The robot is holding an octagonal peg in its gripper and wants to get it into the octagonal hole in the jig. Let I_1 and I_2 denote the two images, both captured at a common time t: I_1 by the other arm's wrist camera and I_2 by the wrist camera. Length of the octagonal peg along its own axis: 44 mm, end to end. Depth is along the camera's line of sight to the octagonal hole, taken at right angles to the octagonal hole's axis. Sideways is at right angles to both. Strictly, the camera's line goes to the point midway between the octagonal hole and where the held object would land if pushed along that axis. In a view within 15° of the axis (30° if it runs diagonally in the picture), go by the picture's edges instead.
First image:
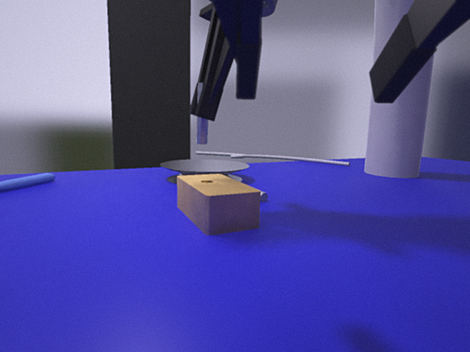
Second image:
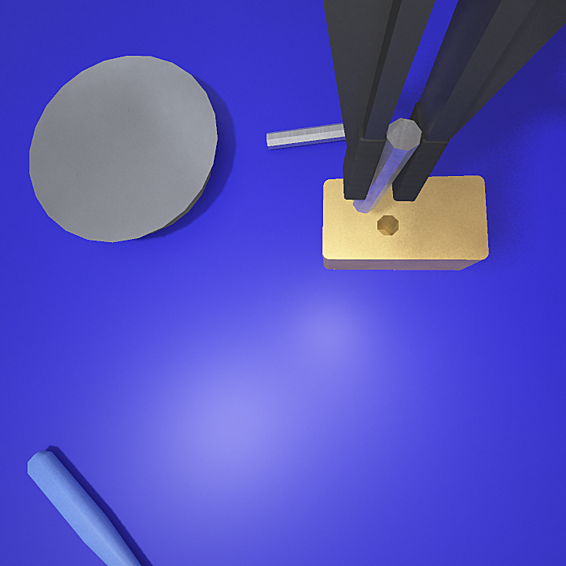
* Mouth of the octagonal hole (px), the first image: (207, 181)
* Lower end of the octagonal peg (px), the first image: (201, 143)
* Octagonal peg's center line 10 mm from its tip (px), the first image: (202, 130)
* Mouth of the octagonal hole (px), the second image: (387, 225)
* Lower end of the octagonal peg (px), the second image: (364, 202)
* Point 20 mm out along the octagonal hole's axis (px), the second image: (396, 208)
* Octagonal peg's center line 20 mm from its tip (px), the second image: (378, 178)
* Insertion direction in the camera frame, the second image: [0.11, 0.14, 0.98]
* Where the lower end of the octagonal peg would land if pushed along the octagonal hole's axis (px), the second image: (357, 225)
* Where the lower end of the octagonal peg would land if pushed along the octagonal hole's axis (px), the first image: (201, 178)

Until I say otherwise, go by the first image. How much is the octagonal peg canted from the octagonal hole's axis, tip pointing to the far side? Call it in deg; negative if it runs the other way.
+6

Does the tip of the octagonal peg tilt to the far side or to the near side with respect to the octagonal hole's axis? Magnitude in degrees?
Far side, 6°
